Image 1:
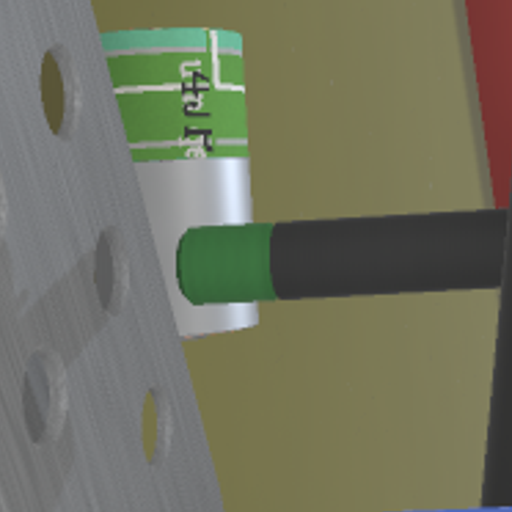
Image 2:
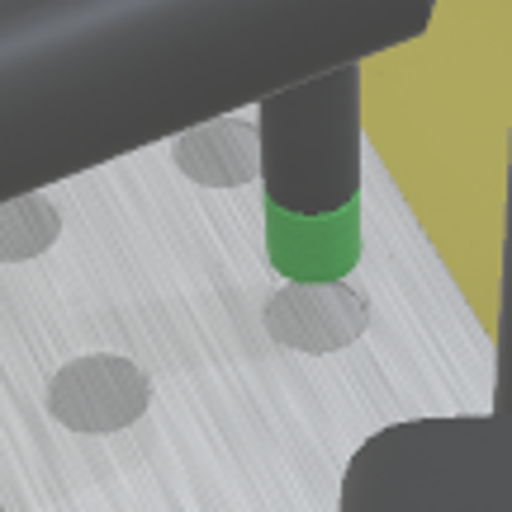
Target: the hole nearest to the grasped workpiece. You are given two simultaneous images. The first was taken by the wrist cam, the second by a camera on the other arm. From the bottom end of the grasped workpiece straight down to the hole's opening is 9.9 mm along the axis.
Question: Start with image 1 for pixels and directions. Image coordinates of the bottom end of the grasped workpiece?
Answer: (186, 266)
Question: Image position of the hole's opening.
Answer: (112, 270)
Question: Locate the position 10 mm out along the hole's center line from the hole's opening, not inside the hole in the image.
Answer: (187, 266)
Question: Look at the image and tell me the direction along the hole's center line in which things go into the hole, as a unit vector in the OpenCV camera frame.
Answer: [-1.00, 0.06, 0.06]
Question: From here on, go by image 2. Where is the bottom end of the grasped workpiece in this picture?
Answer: (314, 253)
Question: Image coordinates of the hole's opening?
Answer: (316, 310)
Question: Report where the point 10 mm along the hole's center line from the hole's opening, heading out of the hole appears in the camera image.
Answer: (314, 253)
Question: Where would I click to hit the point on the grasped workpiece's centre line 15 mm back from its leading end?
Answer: (310, 161)
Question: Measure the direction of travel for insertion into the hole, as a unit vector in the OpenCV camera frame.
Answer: [-0.03, 0.47, 0.88]
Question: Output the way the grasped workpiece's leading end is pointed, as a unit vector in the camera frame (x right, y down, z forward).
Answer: [-0.03, 0.47, 0.88]
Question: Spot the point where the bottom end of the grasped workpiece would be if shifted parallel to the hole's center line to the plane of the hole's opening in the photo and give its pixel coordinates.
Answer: (316, 310)
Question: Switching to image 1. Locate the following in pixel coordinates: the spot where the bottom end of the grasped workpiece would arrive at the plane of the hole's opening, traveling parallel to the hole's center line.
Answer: (112, 270)
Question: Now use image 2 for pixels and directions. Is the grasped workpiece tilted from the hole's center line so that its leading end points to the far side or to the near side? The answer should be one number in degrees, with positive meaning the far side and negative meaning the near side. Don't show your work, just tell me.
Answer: 0.0
